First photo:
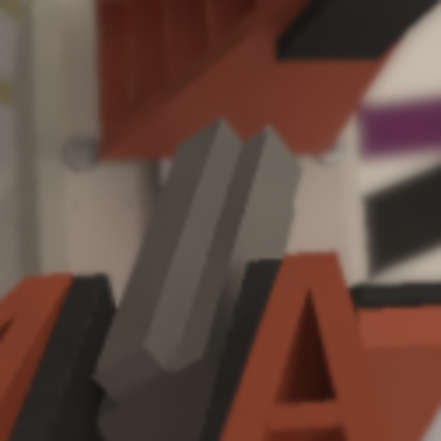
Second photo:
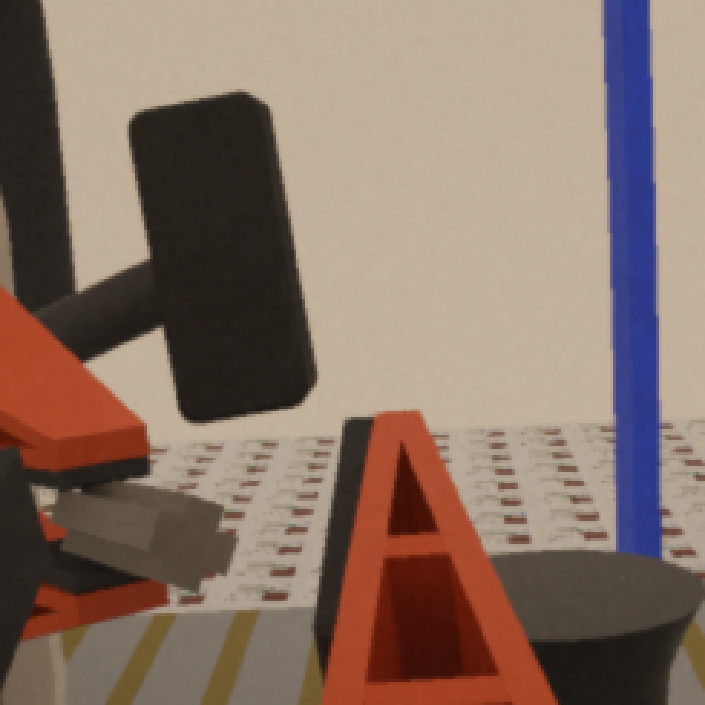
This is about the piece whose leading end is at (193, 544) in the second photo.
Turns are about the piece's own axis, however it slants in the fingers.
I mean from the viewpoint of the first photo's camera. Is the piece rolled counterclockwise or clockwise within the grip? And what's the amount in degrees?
Counterclockwise, 27.3 degrees
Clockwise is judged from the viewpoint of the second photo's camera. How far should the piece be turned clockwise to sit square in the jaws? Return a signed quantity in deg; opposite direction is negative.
-27.3
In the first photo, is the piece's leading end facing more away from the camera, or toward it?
Away
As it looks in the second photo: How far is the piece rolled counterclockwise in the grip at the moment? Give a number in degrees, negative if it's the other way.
-27.3
